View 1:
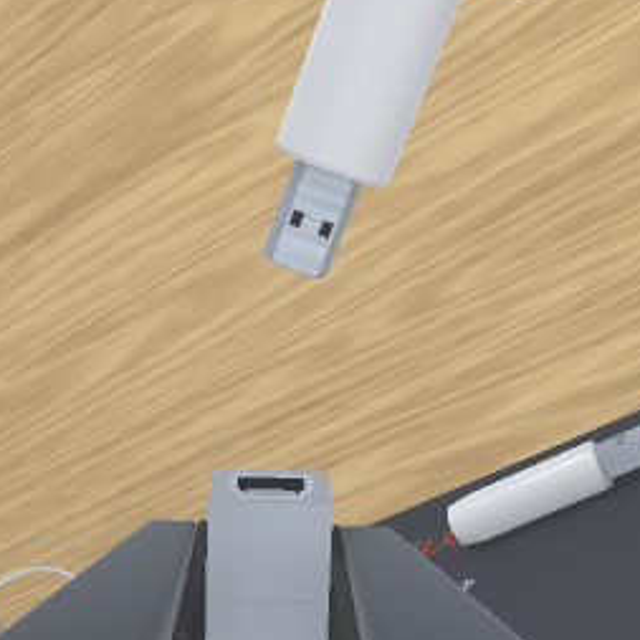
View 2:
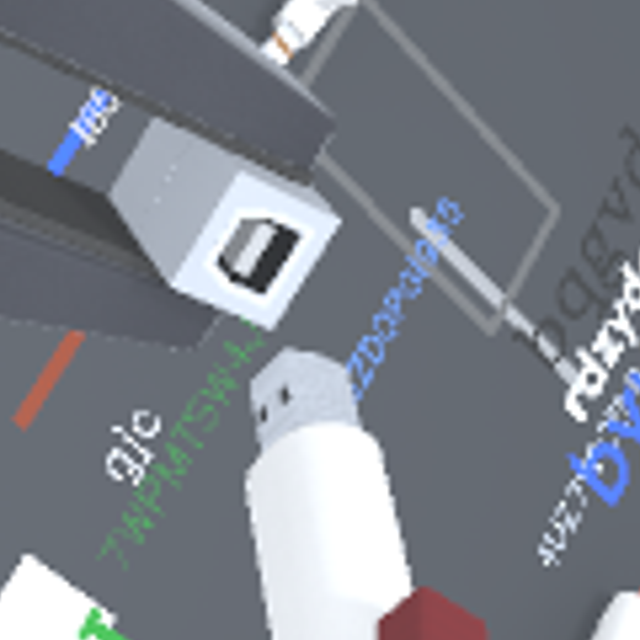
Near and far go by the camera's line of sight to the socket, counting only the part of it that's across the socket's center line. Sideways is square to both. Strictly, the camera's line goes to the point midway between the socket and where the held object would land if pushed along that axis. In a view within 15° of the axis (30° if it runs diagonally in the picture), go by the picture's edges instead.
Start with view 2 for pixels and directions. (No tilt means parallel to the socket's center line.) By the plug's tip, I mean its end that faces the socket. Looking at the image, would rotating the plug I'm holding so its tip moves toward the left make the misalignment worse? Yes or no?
No
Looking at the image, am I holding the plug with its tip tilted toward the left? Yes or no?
No
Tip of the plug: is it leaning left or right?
Right.
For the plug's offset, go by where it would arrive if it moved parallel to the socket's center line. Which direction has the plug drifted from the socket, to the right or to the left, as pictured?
It has drifted to the left.
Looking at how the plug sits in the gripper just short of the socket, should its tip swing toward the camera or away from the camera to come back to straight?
Its tip should swing 5.7° away from the camera.
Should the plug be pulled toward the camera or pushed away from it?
pushed
